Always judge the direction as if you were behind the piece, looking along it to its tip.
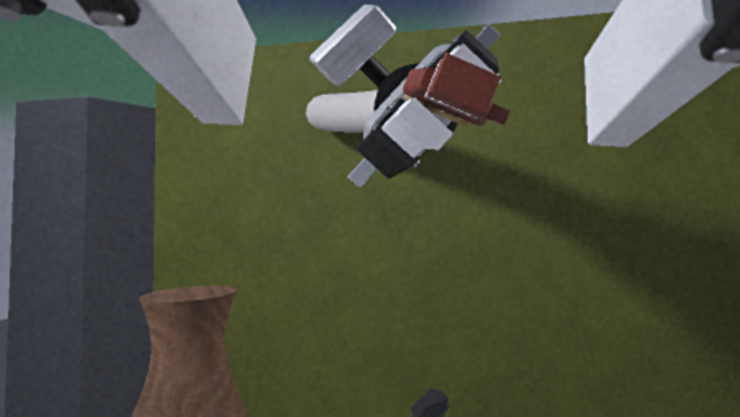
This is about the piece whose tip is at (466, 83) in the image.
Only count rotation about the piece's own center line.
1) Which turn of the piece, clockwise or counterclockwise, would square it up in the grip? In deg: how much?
Counterclockwise, 20 degrees
